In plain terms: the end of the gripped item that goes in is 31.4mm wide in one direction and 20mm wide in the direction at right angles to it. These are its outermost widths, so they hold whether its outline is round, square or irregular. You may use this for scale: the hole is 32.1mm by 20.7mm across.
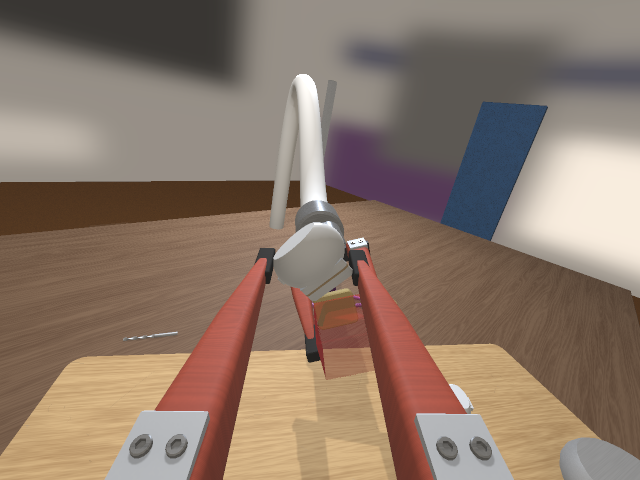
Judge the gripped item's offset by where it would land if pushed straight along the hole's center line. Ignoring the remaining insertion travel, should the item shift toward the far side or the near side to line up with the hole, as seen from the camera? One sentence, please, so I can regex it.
It should shift toward the near side.
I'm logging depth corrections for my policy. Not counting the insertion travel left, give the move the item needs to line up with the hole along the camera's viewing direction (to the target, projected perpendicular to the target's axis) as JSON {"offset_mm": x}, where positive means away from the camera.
{"offset_mm": -9.7}
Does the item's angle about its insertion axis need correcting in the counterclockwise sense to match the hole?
Yes.
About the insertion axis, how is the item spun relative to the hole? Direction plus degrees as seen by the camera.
CW 3°
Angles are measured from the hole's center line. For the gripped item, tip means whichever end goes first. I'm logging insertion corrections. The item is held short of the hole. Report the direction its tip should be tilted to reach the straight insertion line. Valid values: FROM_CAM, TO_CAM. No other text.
FROM_CAM
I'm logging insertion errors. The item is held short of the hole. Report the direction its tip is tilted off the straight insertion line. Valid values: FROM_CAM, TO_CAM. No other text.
TO_CAM
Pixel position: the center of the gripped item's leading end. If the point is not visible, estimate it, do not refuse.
(332, 279)
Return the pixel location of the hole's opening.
(342, 309)
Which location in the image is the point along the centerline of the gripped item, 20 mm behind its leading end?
(310, 257)
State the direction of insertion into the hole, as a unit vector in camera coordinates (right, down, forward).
[0.20, 0.89, 0.42]
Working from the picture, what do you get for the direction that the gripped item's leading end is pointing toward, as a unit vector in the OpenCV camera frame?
[0.67, 0.68, 0.31]
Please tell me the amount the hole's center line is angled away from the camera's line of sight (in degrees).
50
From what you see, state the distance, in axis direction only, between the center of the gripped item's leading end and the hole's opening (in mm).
16.1
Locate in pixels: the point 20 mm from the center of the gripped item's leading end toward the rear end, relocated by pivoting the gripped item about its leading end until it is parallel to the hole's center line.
(326, 250)
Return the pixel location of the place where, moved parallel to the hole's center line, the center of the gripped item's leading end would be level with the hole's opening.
(336, 300)
